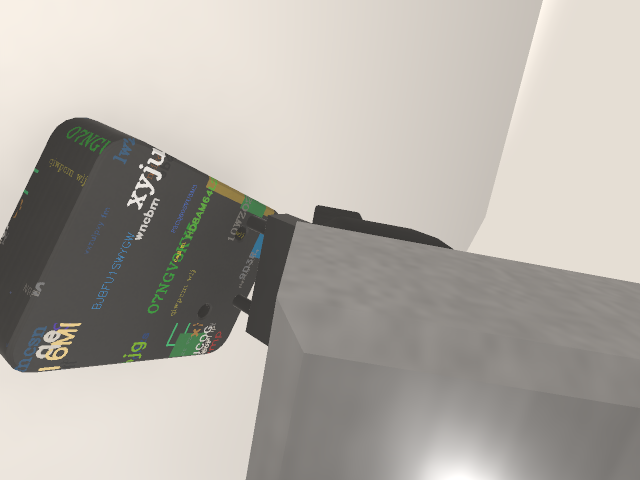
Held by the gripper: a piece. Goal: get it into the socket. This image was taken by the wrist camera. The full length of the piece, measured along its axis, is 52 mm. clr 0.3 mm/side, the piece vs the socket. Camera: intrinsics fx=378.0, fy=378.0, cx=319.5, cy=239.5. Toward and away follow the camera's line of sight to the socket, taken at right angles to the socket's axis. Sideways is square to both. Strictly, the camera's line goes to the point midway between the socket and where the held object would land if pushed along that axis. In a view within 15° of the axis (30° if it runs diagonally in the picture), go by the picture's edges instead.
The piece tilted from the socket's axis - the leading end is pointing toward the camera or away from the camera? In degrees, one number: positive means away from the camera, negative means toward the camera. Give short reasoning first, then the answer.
If it were straight, the piece would be seen about 55° from end-on
It's seen about 51° from end-on
Its rear end leans 55 - 51 = 4° toward the camera, so its leading end points away from the camera
Answer: 4
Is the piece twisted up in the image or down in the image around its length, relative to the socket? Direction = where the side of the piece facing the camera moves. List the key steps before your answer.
Across its leading end, its midline runs from (235, 305) to (251, 214)
Matched to the socket, that would run from (223, 306) to (262, 216)
So it's rolled about 20° down in the image
Answer: down
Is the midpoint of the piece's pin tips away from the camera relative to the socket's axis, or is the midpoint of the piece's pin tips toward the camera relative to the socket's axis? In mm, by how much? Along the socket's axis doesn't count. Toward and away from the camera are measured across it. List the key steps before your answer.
Leading end at (243, 261), socket at (223, 272)
Gap along the axis ≈ 2.9 mm
Pushed straight in, it lands at (236, 258)
Its miss has a component of 3.7 px away from the camera
Scale that way ≈ 1.83 px/mm
Offset = 3.7 / 1.83 = 2.0 mm
Answer: away, 2.0 mm
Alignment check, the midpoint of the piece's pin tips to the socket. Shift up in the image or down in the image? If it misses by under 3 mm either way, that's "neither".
down
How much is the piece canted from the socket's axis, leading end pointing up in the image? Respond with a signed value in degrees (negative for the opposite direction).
-2
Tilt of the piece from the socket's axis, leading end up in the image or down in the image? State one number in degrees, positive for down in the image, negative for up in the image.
2
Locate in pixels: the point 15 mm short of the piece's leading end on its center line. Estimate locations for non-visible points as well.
(276, 278)
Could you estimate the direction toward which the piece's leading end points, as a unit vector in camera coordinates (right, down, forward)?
[-0.80, -0.33, 0.50]
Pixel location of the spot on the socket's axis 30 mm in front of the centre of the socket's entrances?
(294, 316)
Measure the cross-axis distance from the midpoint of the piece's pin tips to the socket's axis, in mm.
6.7 mm
